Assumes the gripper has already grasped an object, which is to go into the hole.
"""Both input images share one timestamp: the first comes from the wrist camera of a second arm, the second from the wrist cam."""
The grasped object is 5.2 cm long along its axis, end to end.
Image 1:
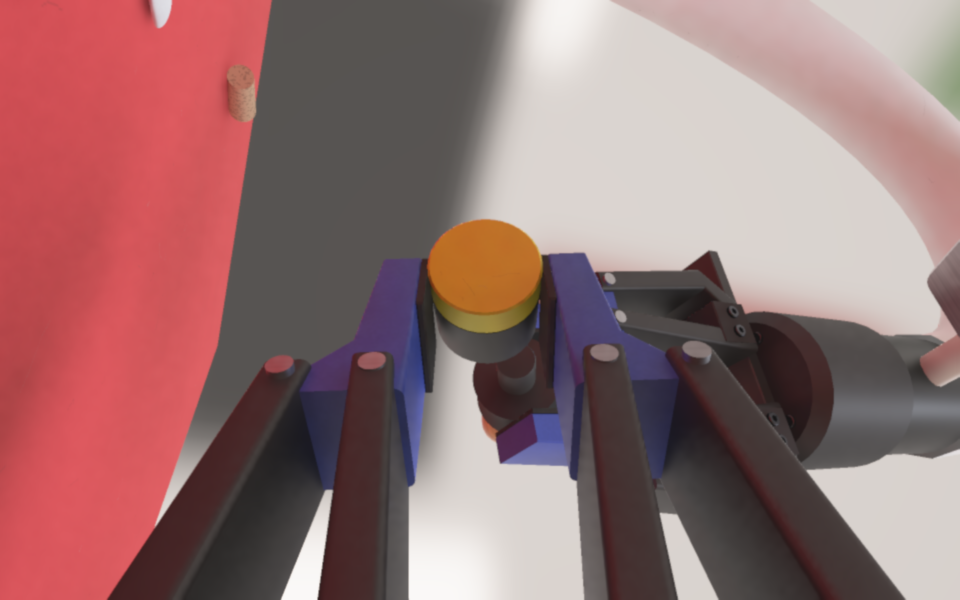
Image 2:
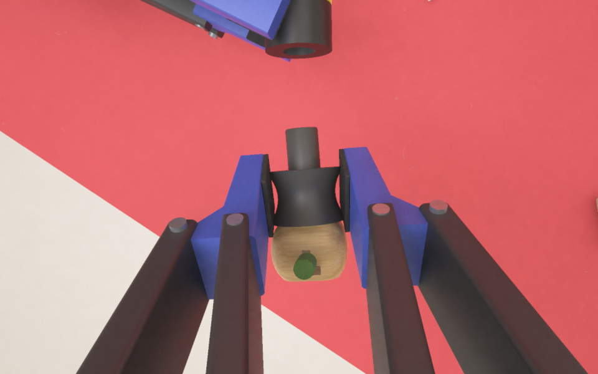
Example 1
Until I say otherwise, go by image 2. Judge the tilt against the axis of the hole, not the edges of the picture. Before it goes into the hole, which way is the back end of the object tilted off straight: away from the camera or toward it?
The back end is tilted 3° toward the camera.
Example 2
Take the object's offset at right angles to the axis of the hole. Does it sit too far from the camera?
No.
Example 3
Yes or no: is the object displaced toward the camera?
Yes
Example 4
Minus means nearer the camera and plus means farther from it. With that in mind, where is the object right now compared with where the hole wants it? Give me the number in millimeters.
-8 mm
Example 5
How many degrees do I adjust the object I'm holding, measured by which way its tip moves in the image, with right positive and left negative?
3°
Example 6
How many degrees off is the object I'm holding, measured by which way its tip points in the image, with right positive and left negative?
-3°
